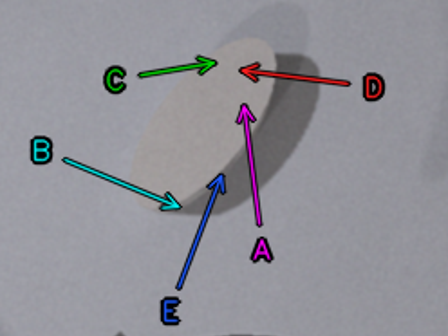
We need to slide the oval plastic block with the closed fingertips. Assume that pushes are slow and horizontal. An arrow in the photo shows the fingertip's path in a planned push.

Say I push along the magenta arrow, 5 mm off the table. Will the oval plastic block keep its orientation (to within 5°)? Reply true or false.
false
